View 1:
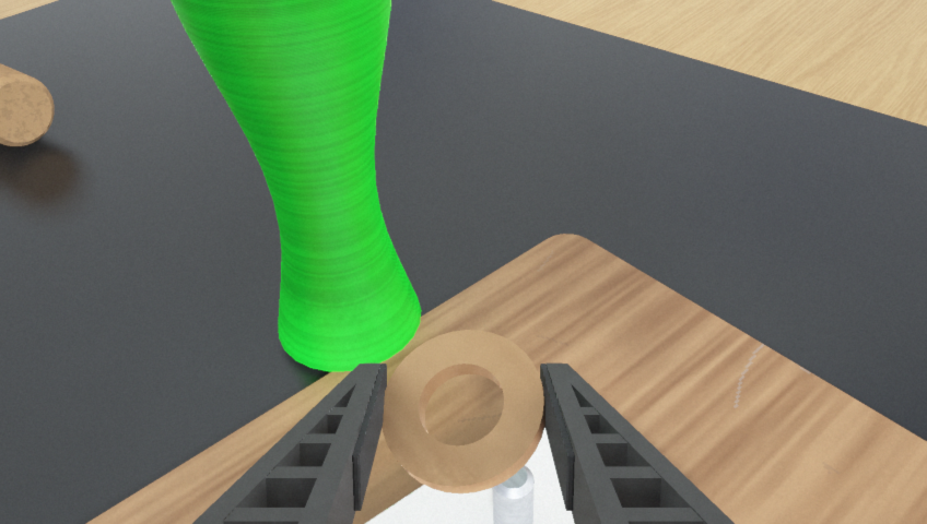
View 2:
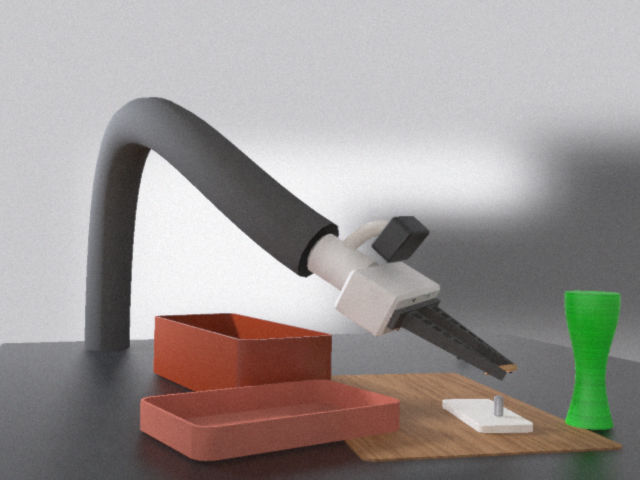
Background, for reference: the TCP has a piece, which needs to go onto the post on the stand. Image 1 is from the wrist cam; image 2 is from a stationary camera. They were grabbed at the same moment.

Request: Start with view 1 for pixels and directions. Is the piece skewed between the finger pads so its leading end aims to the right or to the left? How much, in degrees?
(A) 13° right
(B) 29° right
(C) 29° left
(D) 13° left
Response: A

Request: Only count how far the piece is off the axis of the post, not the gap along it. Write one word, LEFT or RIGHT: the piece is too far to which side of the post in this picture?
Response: LEFT

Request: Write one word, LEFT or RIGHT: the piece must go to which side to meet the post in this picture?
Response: RIGHT

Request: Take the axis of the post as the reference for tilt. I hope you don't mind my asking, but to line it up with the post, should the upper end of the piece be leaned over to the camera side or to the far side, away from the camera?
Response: Far side

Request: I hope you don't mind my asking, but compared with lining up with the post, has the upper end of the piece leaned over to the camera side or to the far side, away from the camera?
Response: Camera side

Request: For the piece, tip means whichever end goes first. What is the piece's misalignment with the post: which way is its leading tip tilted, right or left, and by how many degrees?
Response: Right, 10 degrees

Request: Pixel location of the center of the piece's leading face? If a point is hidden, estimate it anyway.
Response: (466, 413)

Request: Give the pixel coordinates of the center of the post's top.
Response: (513, 476)

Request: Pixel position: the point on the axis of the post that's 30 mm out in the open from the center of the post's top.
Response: (512, 366)

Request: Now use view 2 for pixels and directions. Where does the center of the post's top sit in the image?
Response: (498, 396)

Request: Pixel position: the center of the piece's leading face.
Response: (501, 372)

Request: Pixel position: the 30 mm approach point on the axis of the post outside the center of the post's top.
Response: (499, 360)

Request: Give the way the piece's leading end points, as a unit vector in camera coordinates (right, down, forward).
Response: [0.14, 0.95, -0.27]

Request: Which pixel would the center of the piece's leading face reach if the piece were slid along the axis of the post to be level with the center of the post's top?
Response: (500, 394)

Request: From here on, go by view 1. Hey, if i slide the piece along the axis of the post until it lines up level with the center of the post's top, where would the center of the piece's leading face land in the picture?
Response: (470, 478)

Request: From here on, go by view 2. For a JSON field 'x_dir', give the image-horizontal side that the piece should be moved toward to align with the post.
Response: left

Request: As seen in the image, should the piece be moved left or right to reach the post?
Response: Left

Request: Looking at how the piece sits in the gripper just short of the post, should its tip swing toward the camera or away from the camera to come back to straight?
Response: Its tip should swing 14° away from the camera.

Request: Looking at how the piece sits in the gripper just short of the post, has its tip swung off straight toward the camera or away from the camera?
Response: Its tip has swung 14° toward the camera.
